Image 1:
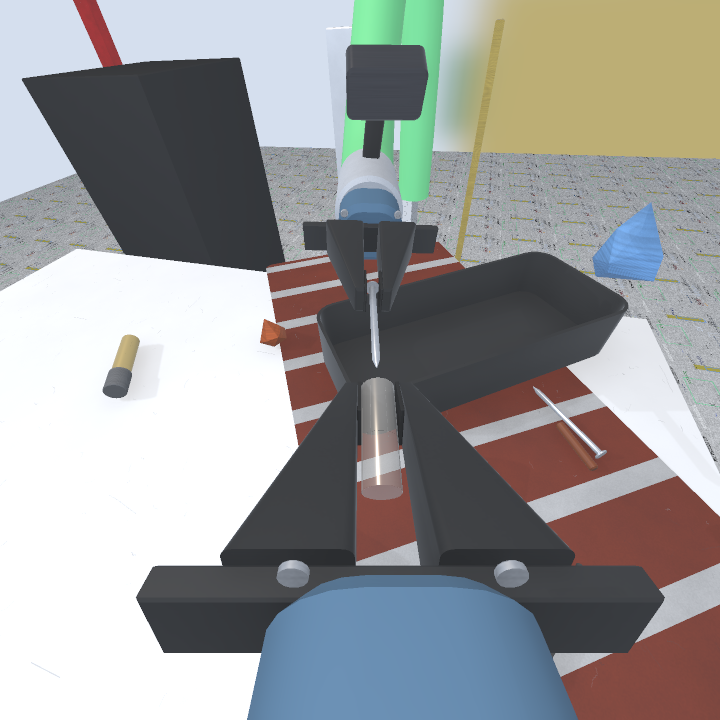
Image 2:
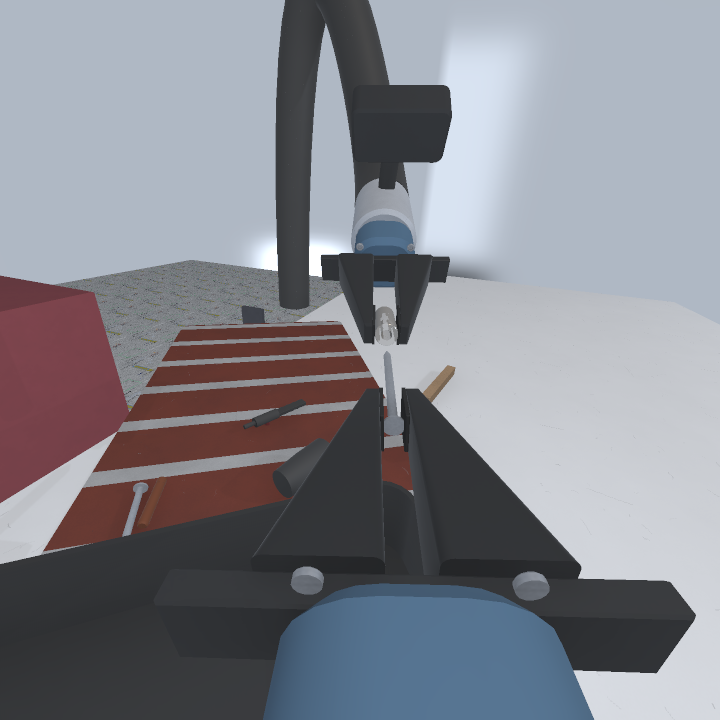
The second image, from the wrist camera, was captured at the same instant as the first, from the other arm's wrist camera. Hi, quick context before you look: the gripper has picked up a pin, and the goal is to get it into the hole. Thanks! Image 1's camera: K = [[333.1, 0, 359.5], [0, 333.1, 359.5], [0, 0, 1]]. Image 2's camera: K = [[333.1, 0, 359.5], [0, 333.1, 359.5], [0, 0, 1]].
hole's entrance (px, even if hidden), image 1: (377, 387)
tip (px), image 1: (376, 367)
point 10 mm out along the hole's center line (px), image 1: (376, 366)
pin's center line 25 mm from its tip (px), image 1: (374, 328)
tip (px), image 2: (386, 351)
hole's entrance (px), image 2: (386, 335)
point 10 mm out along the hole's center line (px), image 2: (387, 341)
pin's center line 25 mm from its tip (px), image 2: (389, 375)
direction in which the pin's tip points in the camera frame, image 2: [0.03, -0.44, 0.90]
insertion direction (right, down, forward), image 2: [0.04, -0.38, 0.92]
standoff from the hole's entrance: 13.2 mm
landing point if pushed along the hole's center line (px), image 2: (385, 342)
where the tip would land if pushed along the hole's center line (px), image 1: (377, 393)

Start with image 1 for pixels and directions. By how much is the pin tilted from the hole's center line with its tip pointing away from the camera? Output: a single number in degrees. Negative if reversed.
-4

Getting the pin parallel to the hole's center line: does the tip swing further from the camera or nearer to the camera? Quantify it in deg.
4° further

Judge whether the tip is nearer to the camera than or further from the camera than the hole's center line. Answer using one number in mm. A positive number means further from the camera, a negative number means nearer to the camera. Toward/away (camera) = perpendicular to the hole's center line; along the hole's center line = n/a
4.2

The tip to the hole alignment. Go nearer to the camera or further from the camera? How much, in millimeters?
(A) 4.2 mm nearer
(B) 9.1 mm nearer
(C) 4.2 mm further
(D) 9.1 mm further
A

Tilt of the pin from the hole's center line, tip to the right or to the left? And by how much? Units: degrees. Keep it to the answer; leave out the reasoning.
0°
